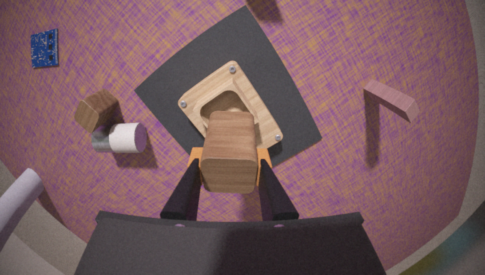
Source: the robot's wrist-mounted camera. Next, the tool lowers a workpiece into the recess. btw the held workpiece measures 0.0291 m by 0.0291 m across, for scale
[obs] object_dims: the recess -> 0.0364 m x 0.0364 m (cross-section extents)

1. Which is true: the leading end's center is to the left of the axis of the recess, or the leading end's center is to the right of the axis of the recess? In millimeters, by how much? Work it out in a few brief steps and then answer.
Leading end at [231, 129], recess at [226, 115]
Gap along the axis ≈ 31.0 mm
Pushed straight in, it lands at [232, 112]
Its miss has a component of 5.7 px to the right
Scale that way ≈ 1.21 px/mm
Offset = 5.7 / 1.21 = 4.7 mm
=> Right, 4.7 mm
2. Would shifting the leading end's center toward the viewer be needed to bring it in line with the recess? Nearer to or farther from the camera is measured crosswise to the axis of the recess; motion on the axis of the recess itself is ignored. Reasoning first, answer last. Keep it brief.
Leading end at [231, 129], recess at [226, 115]
Gap along the axis ≈ 31.0 mm
Pushed straight in, it lands at [232, 112]
Its miss has a component of 3.1 px toward the viewer
Scale that way ≈ 1.13 px/mm
Offset = 3.1 / 1.13 = 2.7 mm
=> No
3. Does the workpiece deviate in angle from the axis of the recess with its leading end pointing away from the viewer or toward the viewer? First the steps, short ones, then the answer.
If it were straight, the workpiece would be seen about 25° from end-on
It's seen about 37° from end-on
Its rear end leans 37 - 25 = 12° away from the viewer, so its leading end points toward the viewer
=> Toward
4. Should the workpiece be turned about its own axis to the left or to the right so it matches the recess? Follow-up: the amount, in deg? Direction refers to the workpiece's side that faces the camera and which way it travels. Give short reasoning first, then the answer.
Across its leading end, its midline runs from [211, 128] to [252, 129]
Matched to the recess, that would run from [215, 137] to [249, 119]
So it's rolled about 36° to the right
=> Left, 36°
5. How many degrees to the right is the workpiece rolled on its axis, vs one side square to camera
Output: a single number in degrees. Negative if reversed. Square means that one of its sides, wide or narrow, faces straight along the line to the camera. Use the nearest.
-2
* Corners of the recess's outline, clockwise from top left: [195, 110], [231, 85], [256, 121], [221, 142]
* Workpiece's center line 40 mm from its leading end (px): [229, 173]
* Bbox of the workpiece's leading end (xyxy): [210, 111, 253, 145]
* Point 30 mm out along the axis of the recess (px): [224, 131]
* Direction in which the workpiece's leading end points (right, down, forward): [0.00, -0.64, 0.77]
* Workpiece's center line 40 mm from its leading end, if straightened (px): [231, 162]
